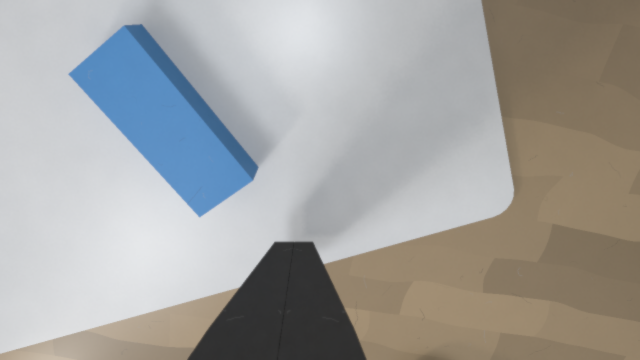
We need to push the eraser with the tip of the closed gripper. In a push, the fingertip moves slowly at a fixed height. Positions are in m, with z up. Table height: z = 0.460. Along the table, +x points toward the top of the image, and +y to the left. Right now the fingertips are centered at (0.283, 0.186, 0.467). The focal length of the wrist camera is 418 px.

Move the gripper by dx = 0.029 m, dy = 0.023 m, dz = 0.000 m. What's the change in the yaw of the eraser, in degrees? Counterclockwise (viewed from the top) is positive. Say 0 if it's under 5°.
0
